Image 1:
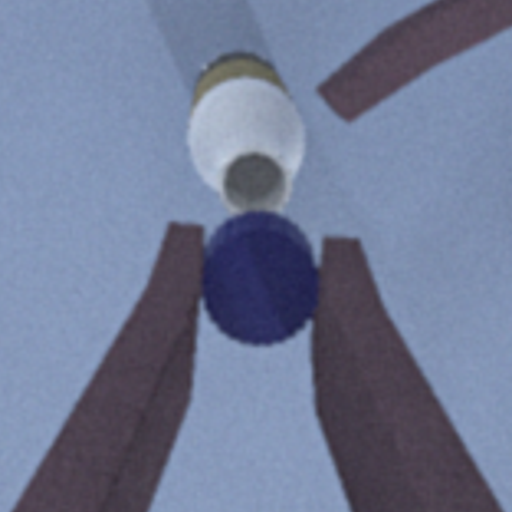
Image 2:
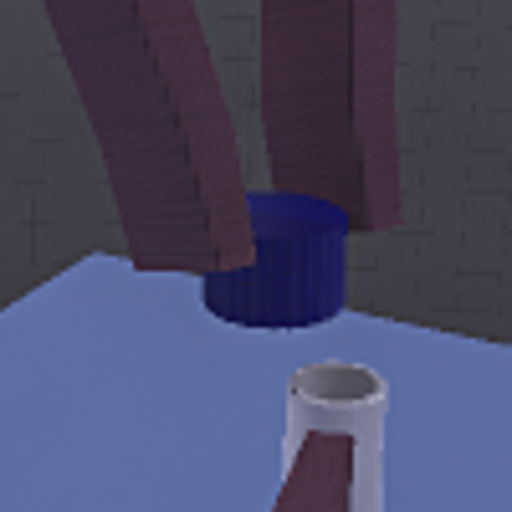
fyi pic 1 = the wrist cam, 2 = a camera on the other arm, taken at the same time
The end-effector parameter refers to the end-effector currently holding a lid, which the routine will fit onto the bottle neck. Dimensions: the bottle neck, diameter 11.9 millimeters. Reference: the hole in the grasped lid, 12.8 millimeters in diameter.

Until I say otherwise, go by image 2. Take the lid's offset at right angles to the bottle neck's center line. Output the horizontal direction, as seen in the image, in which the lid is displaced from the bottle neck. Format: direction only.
left
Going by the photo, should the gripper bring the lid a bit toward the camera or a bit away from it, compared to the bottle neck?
A bit toward the camera, 8 mm.
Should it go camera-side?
Yes.
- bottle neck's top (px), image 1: [254, 183]
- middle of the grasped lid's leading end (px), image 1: [258, 265]
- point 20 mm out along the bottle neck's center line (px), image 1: [259, 209]
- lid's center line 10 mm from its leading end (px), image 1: [259, 285]
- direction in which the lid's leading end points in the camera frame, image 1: [0.03, -0.07, 1.00]
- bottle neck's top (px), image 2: [337, 382]
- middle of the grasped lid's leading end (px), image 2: [273, 302]
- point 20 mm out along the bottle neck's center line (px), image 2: [345, 228]
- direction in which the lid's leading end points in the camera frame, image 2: [-0.05, 0.96, 0.28]
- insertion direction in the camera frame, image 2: [-0.06, 0.95, 0.32]
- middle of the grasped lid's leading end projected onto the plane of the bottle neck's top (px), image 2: [271, 352]
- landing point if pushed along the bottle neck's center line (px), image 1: [256, 254]
